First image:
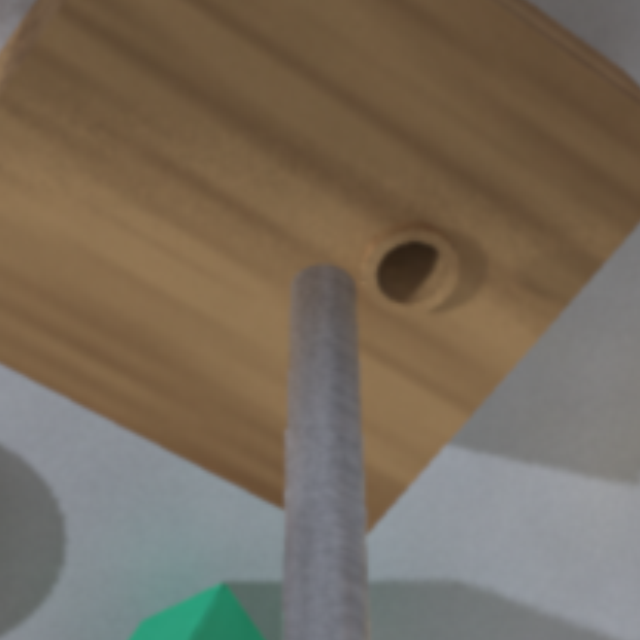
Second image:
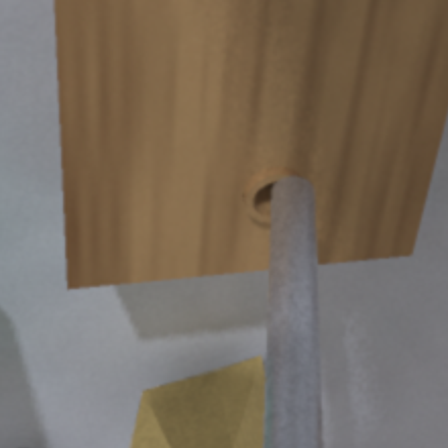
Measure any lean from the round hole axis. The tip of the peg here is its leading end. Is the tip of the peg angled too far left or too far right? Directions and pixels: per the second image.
Too far right
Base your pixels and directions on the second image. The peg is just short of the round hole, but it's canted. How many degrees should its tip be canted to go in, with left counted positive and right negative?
+12.5°
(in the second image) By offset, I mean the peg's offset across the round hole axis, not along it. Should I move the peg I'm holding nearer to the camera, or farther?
I should move it farther.
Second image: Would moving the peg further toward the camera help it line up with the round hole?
No
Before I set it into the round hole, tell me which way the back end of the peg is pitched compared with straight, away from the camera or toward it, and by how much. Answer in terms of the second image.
Toward the camera by 2.9°
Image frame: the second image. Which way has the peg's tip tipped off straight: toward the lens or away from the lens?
Away from the lens, by 2.9°.
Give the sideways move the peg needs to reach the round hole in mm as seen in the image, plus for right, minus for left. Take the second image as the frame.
-2.8 mm
